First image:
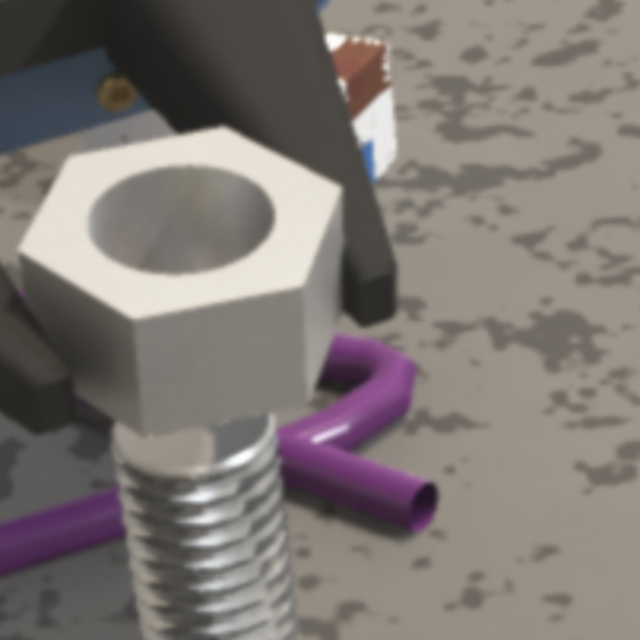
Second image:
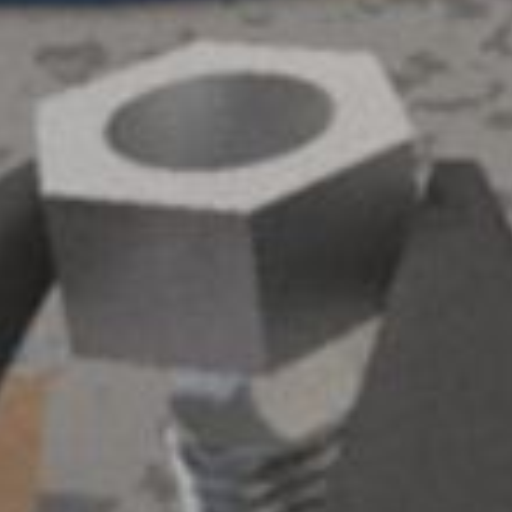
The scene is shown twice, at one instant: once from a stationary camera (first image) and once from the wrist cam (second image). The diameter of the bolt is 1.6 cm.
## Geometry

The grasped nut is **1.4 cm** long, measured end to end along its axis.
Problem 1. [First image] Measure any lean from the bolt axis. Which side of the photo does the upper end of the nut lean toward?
The right.
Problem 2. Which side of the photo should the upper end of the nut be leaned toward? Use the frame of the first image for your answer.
The left.
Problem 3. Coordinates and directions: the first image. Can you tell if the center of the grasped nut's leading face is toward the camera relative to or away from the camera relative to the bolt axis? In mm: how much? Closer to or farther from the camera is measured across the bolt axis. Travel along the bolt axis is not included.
Toward, 1 mm
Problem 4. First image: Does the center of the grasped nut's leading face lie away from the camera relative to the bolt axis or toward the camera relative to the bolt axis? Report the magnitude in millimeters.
Toward, 1 mm
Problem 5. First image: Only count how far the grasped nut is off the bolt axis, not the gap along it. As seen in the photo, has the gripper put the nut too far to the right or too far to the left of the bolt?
It has put it too far to the right.
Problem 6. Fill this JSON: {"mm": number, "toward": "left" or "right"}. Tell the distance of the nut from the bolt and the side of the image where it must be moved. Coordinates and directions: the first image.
{"mm": 1, "toward": "left"}
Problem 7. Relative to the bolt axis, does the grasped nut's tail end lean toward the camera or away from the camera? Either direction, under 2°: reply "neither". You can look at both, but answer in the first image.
Toward
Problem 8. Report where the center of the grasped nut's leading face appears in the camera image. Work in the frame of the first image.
[189, 337]
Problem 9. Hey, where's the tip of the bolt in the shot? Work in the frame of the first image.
[192, 424]
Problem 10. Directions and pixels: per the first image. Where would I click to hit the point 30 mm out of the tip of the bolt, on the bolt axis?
[156, 141]
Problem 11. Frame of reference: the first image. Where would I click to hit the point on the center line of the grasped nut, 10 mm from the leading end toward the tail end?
[183, 250]
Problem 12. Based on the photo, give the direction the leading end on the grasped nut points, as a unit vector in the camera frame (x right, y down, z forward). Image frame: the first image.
[0.10, 0.82, 0.56]
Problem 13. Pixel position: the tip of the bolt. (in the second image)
[262, 383]
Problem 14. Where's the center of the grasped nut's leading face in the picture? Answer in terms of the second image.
[241, 276]
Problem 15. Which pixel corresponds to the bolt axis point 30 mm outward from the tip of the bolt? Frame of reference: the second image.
[201, 66]
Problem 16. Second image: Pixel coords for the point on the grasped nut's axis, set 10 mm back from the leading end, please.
[227, 161]
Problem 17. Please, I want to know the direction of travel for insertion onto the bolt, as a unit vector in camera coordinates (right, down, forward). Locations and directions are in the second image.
[0.01, 0.83, 0.56]
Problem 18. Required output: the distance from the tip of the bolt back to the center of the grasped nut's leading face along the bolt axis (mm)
10 mm
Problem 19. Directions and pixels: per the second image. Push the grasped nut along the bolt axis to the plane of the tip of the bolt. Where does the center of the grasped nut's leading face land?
[260, 373]
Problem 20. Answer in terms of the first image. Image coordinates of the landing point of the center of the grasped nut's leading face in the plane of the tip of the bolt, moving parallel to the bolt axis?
[201, 428]
